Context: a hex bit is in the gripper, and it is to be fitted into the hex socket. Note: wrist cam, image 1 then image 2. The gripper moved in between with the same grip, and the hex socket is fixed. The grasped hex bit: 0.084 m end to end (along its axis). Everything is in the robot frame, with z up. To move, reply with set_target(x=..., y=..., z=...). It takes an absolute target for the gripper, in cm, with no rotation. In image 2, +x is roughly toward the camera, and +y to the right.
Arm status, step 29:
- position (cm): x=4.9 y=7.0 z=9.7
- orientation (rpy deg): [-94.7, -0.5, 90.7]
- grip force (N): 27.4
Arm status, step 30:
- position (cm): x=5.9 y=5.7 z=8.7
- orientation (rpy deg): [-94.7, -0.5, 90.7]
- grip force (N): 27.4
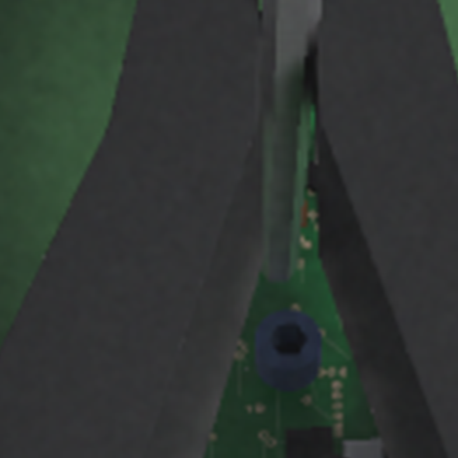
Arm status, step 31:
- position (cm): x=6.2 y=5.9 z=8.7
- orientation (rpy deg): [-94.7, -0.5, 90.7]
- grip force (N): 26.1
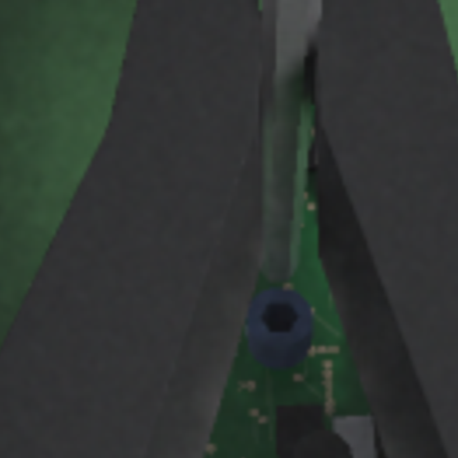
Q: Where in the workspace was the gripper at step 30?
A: x=5.9 y=5.7 z=8.7
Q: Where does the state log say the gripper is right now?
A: x=6.2 y=5.9 z=8.7
